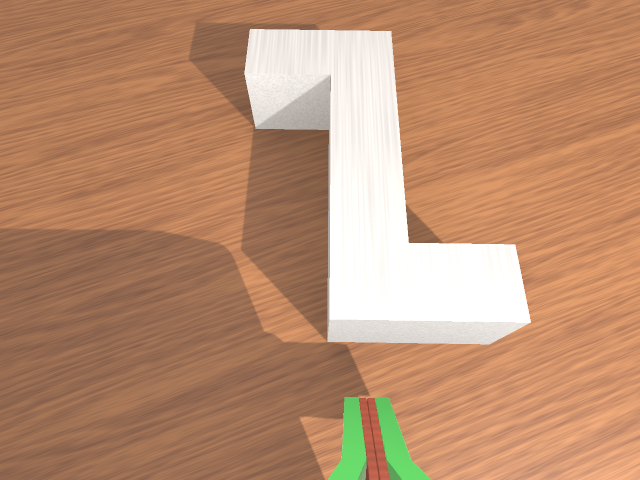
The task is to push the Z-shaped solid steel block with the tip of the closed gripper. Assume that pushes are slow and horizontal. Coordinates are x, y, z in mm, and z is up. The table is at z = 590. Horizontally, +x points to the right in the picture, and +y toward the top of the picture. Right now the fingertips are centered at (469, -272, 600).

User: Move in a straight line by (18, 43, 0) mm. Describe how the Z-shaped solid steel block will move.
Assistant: It slides, and turns counterclockwise by about 5° (seen from above).
